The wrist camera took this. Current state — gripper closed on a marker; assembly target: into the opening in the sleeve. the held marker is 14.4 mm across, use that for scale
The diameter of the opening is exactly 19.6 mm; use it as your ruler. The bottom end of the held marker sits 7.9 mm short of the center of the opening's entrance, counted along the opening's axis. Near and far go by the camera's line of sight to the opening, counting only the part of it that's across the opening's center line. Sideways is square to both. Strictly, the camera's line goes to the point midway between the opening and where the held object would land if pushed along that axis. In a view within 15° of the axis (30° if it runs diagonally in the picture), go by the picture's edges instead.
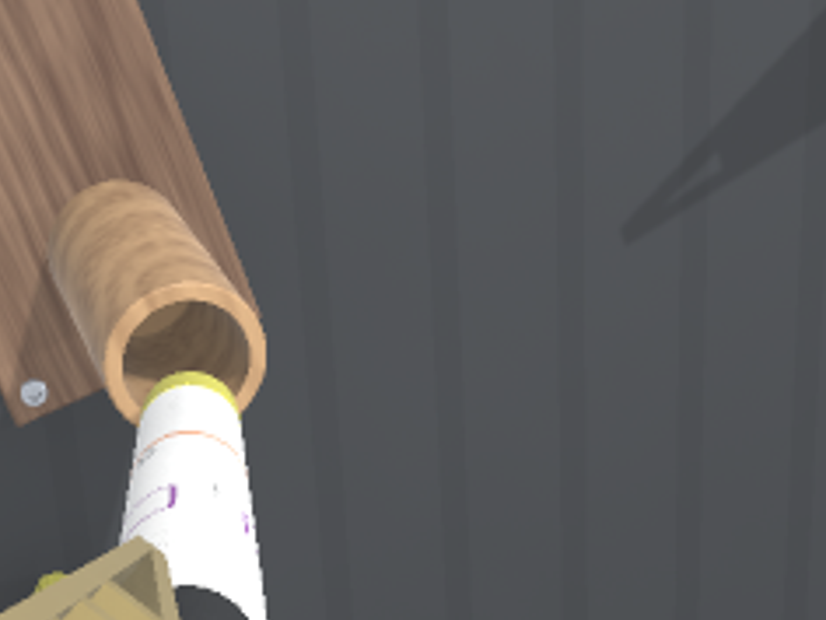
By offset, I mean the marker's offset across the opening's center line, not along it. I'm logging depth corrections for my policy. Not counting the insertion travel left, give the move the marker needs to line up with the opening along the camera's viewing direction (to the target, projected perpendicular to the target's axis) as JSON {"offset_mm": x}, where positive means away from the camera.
{"offset_mm": -4}

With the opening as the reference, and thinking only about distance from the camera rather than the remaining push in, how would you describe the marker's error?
Further from the camera than the target

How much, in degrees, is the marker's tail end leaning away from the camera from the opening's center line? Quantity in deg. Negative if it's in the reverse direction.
-17

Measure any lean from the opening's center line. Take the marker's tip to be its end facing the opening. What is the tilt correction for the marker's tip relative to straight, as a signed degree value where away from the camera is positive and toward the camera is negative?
-17°

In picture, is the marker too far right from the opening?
No

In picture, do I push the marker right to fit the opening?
Yes

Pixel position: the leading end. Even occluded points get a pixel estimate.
[190, 419]

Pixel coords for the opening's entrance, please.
[186, 362]

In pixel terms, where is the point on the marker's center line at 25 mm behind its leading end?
[189, 454]

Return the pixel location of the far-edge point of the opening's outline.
[216, 413]

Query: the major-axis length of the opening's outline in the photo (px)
132

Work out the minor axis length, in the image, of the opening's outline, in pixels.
120

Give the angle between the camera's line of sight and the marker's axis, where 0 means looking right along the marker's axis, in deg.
11

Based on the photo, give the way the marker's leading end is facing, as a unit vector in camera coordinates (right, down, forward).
[0.01, -0.20, 0.98]

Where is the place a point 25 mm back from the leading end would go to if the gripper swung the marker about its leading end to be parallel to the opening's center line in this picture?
[230, 490]

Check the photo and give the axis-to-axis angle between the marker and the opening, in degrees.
17
